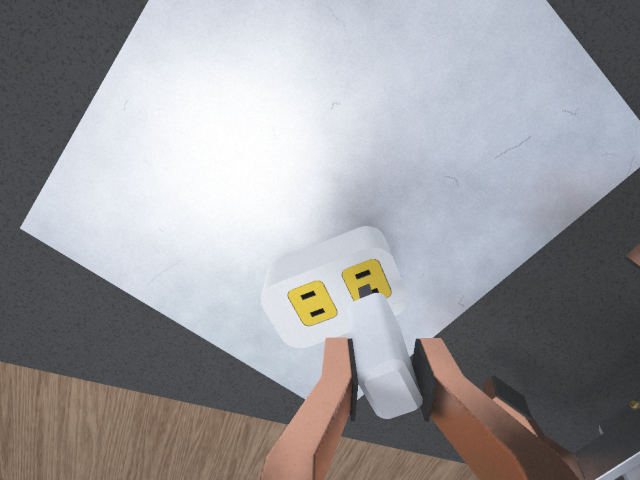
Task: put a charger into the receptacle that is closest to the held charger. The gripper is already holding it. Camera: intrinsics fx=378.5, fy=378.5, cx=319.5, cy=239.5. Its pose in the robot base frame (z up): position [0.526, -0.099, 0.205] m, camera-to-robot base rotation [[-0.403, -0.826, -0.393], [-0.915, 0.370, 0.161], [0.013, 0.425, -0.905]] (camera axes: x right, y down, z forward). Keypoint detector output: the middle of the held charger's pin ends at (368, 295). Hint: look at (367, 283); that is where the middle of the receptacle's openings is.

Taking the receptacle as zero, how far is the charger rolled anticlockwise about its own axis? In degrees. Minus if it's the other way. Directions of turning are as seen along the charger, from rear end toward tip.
2
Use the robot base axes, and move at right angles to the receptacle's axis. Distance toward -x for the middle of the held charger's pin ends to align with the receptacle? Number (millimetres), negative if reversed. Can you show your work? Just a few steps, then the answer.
Move to the right ≈ 0.5 mm, along [-0.17, -0.99, 0.00]
Move away from the viewer ≈ 0.9 mm, along [-0.99, 0.17, 0.00]
x: 0.5 × -0.17 + 0.9 × -0.99 = -1.0 mm
Final answer: 1.0
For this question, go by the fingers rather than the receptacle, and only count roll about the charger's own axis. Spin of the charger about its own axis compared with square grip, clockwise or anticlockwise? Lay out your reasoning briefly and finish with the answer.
Across its tip, its midline runs from (363, 298) to (374, 293)
Square in the fingers, that would run from (362, 295) to (375, 295)
So it's rolled about 27° anticlockwise
Final answer: anticlockwise
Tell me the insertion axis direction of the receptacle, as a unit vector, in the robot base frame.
[0.00, 0.00, -1.00]
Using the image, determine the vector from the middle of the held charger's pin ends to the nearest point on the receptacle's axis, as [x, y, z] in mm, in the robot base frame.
[-1.0, -0.4, 0.0]
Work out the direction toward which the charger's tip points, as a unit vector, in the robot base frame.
[0.00, 0.00, -1.00]
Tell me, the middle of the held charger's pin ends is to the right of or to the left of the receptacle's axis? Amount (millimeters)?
0.5 mm left
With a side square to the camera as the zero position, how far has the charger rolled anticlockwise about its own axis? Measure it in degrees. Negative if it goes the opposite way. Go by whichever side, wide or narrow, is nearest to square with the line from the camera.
12
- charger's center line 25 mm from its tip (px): (375, 326)
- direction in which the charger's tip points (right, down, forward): [-0.01, -0.42, 0.91]
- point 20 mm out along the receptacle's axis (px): (372, 305)
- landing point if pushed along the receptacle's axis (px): (365, 282)
